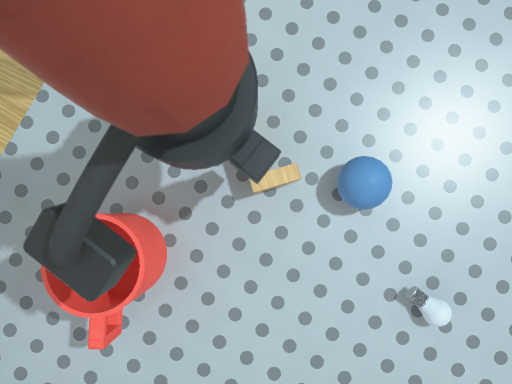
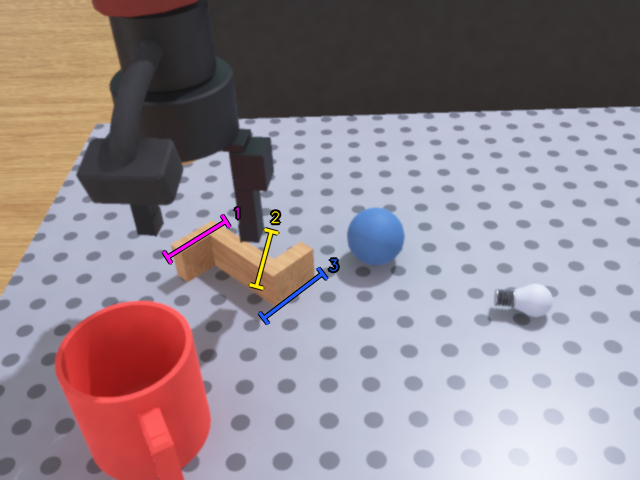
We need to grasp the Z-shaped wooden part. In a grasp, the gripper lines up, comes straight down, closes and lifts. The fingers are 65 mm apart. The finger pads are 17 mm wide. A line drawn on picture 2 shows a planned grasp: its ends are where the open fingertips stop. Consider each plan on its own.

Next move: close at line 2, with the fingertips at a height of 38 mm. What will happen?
The fingers miss it, and close on air.

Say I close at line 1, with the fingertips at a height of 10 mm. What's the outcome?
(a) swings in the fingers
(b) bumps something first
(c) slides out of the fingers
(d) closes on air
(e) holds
d

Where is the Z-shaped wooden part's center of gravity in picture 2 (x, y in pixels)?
(243, 262)
